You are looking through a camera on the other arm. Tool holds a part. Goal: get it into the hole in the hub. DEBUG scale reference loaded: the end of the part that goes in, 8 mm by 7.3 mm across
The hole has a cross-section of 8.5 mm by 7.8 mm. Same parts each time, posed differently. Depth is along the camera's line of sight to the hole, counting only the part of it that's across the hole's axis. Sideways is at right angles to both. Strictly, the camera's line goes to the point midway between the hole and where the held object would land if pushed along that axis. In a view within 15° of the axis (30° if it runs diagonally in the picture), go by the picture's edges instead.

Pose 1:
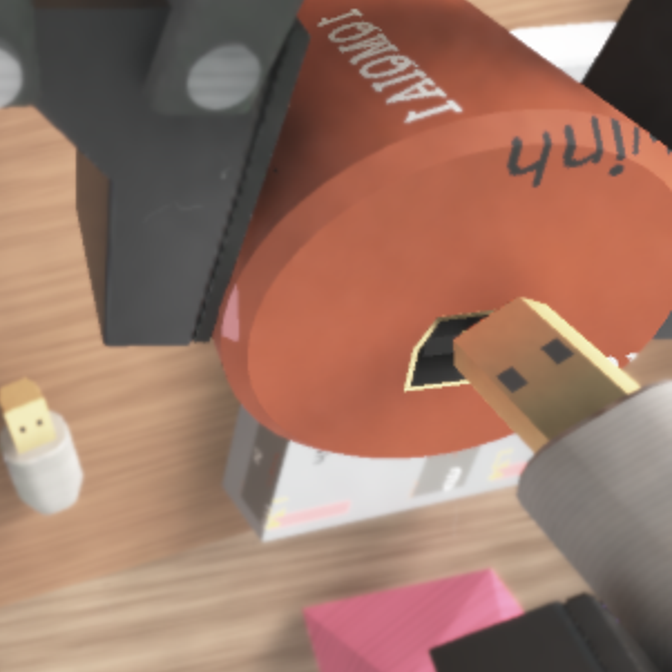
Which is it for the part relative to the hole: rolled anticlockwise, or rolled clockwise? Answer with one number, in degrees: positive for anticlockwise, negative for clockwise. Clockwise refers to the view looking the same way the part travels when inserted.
+35
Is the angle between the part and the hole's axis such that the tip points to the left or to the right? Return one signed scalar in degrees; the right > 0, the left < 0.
-7

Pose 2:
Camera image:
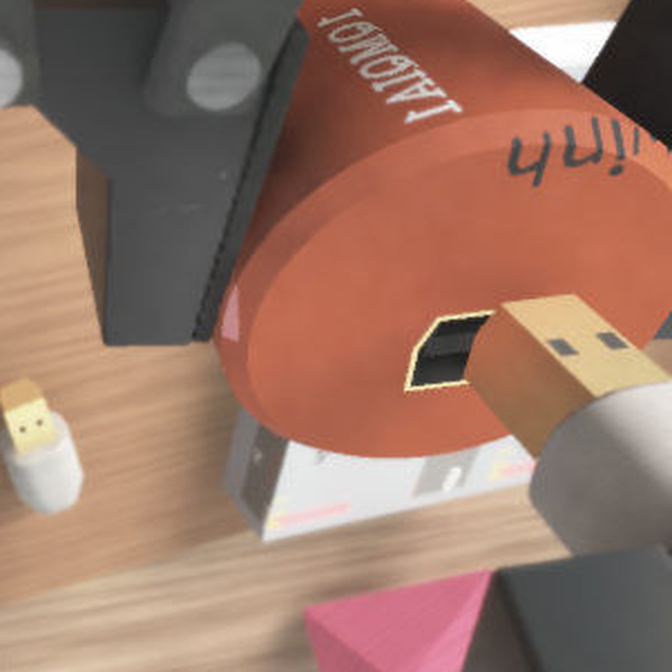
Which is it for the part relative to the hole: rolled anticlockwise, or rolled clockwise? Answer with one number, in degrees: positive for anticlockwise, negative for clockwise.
-4
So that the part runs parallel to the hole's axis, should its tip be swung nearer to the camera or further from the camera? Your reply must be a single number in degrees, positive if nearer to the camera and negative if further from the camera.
0
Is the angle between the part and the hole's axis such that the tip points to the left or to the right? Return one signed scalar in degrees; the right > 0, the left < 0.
-5

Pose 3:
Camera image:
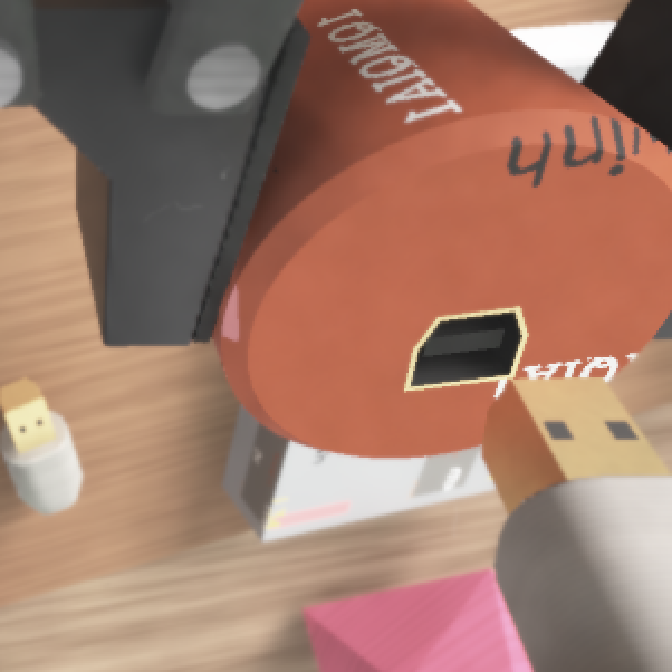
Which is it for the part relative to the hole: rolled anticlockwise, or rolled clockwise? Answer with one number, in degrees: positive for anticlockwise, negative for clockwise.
+2
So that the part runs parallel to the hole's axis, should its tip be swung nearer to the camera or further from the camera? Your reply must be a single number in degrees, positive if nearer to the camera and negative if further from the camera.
+12
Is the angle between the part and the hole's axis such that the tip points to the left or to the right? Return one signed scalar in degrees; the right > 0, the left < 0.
+5

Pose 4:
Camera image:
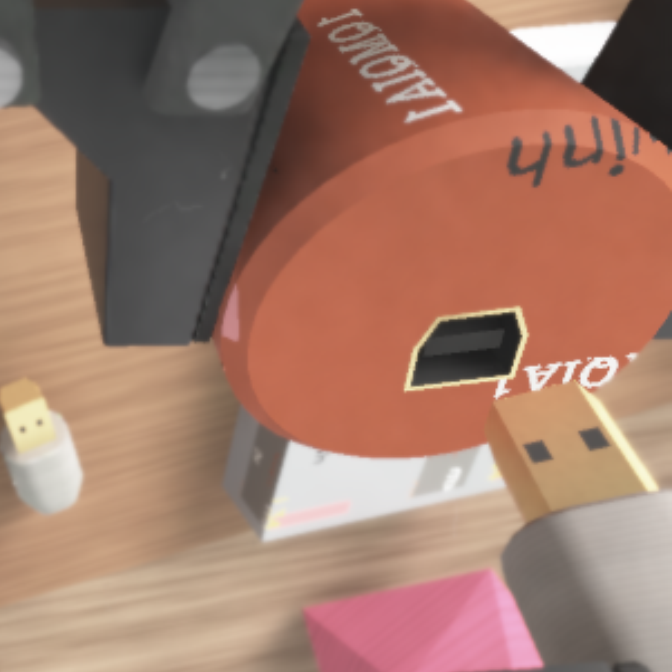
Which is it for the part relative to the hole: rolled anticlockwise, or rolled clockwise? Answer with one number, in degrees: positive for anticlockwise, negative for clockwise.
+21
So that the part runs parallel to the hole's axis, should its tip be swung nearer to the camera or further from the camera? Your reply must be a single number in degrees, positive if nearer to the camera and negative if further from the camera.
+6
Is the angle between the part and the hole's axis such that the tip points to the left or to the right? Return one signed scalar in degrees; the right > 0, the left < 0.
+5

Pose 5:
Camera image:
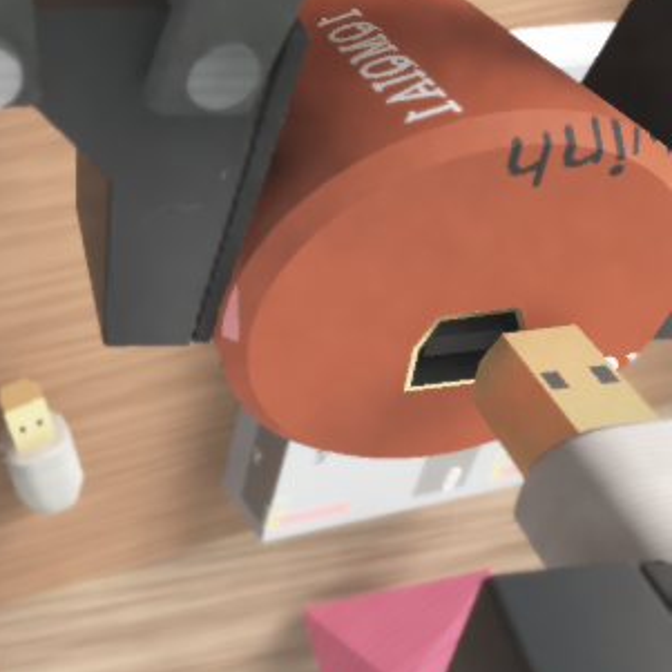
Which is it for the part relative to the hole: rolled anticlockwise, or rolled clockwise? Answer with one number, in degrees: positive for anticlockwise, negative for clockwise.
0
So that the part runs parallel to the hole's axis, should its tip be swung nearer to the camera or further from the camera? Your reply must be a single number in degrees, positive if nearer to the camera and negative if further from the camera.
0
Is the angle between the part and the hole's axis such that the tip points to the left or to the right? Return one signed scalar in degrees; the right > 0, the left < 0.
0

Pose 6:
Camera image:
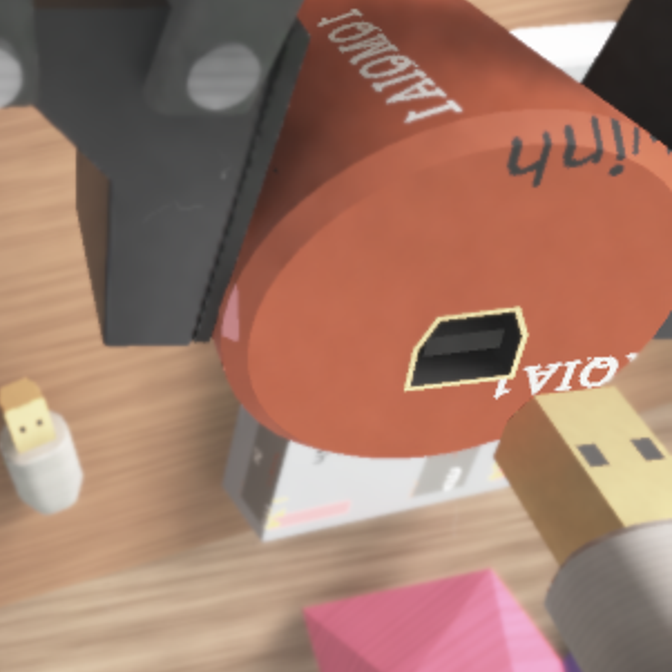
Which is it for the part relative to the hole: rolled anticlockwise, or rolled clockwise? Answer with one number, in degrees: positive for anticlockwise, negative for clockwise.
0
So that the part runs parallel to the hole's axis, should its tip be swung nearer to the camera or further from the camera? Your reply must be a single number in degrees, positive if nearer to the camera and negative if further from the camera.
-3
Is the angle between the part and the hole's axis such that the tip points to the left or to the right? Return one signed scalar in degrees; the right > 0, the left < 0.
+2
